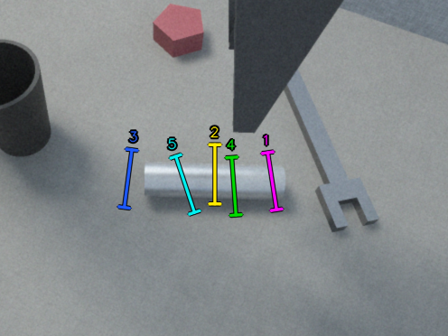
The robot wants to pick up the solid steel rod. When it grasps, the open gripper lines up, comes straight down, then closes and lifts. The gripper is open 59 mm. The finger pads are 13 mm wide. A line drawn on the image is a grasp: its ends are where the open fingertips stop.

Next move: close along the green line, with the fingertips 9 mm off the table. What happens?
It's held firmly, and lifts cleanly.
